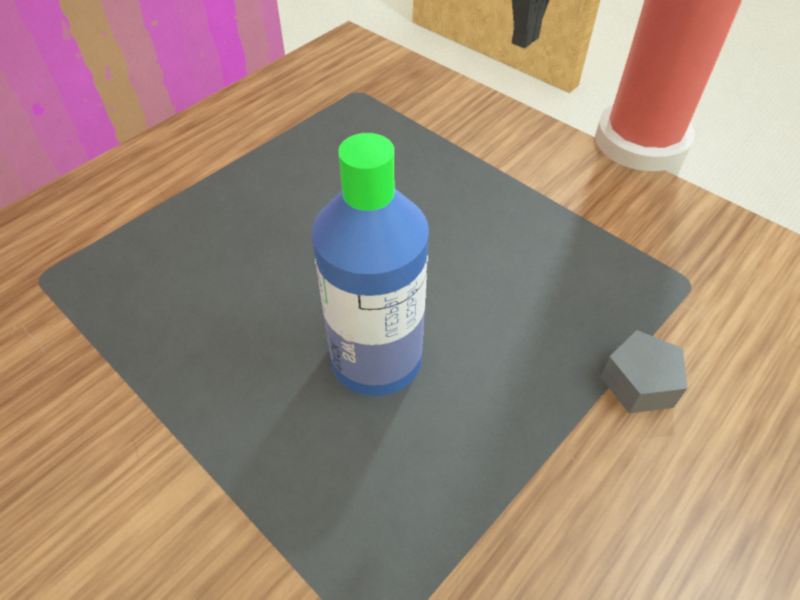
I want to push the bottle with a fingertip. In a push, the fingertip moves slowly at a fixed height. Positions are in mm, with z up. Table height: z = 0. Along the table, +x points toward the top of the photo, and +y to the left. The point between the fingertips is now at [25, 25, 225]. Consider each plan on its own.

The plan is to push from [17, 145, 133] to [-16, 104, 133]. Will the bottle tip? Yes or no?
Yes

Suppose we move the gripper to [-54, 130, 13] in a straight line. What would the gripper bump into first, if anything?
The bottle

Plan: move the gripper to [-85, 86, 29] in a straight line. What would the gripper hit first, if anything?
The bottle

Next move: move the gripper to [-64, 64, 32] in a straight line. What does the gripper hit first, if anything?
The bottle
